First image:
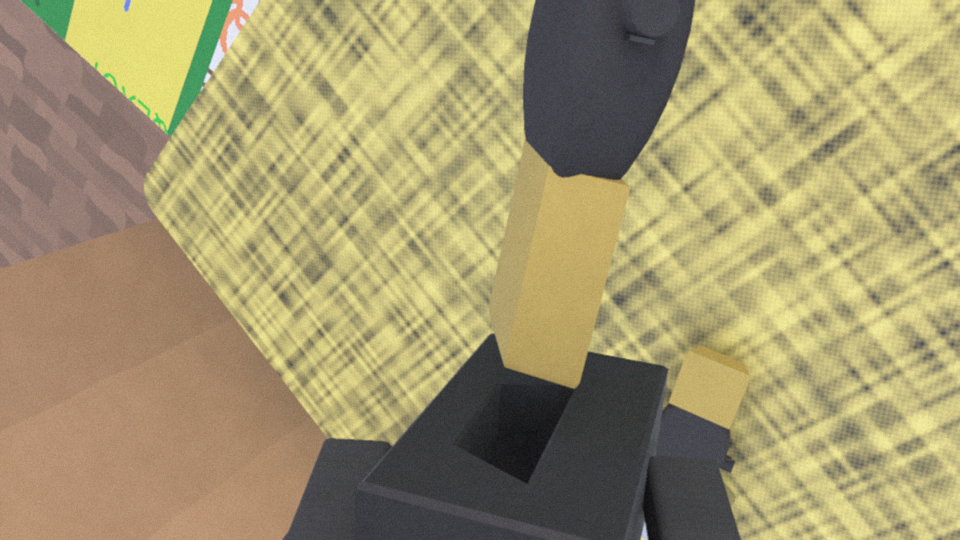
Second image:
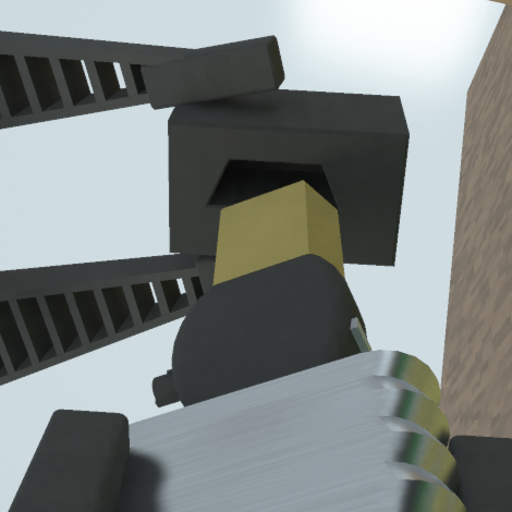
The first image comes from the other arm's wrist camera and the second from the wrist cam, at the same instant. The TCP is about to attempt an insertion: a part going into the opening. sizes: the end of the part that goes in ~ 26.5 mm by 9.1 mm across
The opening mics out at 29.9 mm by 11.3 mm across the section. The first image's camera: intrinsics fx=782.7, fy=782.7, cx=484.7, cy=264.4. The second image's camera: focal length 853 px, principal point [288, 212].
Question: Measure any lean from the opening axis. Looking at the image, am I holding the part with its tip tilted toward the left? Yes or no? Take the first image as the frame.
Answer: Yes

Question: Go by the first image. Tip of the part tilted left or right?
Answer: Left

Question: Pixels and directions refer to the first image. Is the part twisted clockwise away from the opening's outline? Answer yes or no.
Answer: No

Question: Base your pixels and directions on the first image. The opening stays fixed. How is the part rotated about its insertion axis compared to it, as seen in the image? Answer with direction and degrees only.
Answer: counterclockwise 25 degrees
